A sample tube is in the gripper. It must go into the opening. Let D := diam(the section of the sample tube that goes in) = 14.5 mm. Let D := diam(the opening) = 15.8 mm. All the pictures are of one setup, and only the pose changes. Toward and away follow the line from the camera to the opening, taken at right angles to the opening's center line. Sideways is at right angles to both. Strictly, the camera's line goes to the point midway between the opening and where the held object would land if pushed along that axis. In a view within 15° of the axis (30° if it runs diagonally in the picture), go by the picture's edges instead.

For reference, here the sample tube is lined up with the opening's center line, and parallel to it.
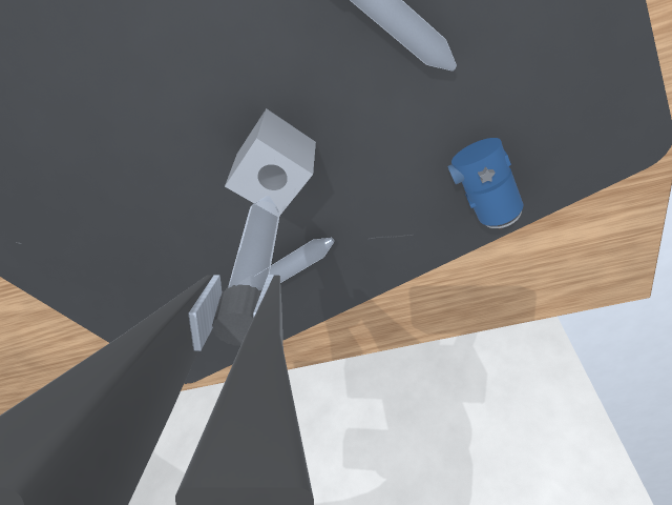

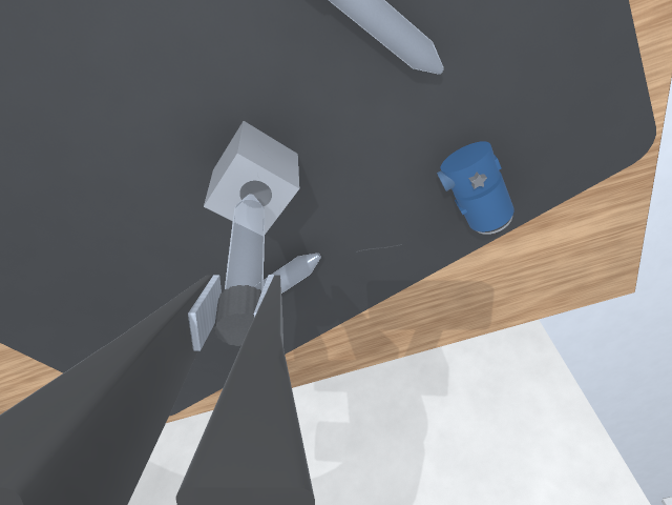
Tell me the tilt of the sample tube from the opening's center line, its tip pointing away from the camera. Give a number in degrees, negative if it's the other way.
-2
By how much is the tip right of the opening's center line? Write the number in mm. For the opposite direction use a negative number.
-2
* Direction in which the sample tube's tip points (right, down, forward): [-0.11, -0.66, 0.75]

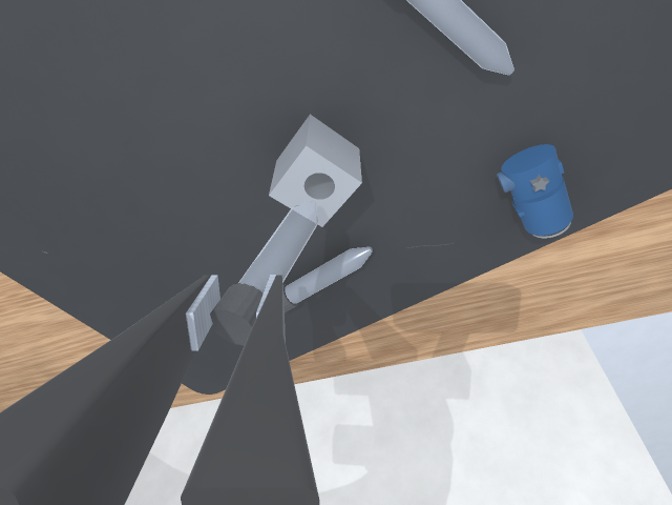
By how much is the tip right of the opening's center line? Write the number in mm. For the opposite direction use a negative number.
-3
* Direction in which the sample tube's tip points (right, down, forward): [0.30, -0.61, 0.74]

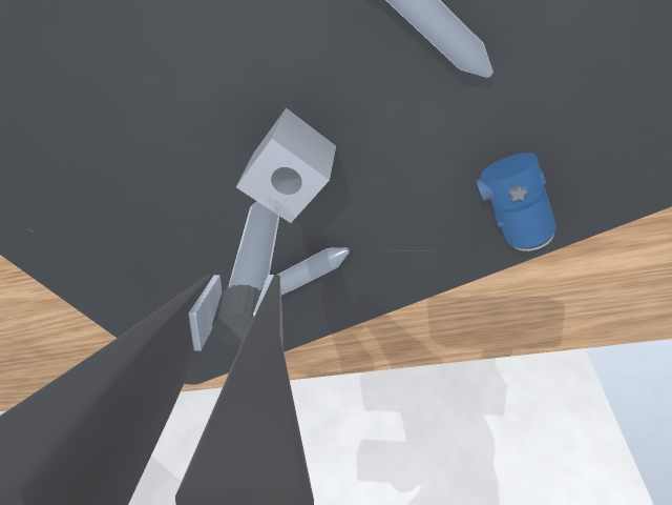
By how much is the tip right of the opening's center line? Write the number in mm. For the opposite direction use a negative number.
-6
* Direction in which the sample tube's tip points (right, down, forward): [0.00, -0.64, 0.76]

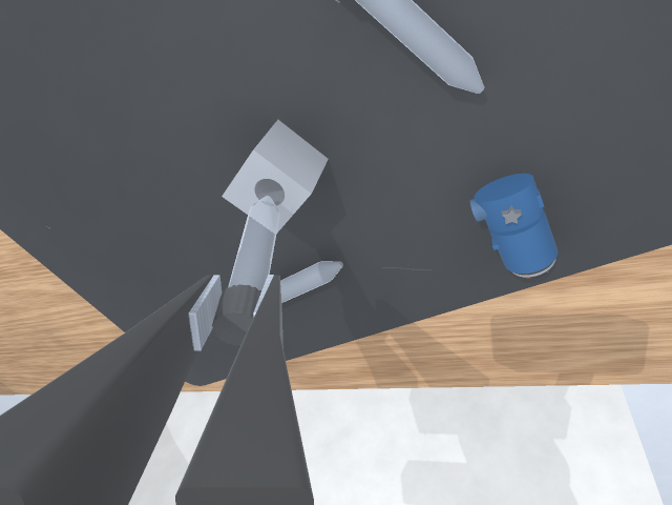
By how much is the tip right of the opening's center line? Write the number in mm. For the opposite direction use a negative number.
1
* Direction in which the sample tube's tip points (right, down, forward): [0.00, -0.64, 0.76]

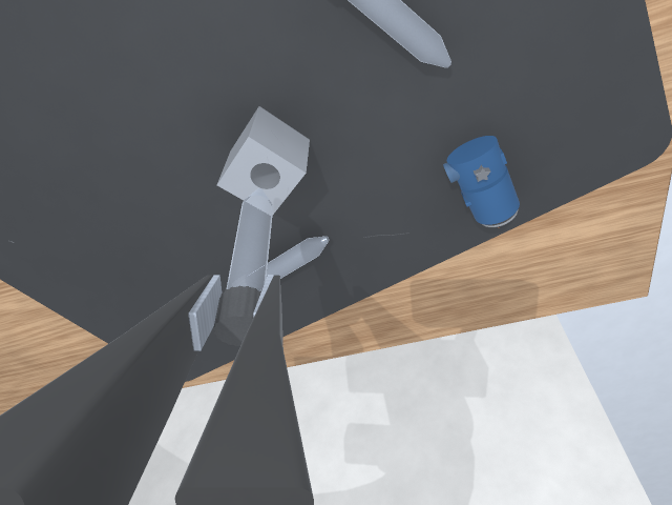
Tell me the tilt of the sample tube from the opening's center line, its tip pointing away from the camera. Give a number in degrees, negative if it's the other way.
-2
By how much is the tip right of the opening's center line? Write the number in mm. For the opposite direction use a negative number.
-1
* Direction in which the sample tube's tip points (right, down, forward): [-0.04, -0.69, 0.72]

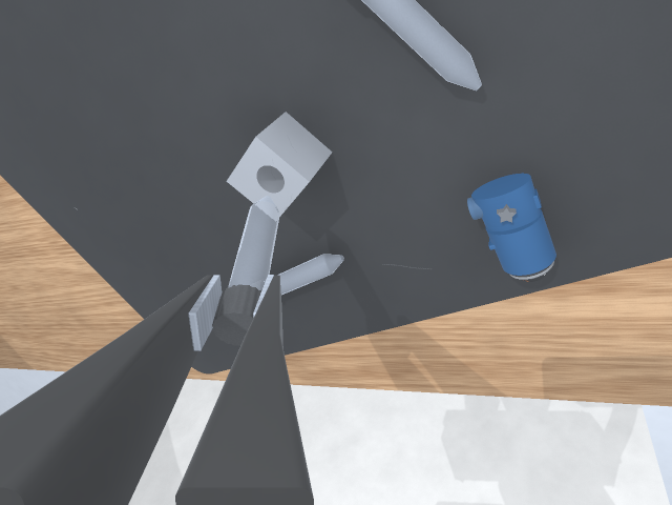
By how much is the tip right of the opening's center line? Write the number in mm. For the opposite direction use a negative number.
6
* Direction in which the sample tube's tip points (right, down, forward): [0.00, -0.64, 0.76]
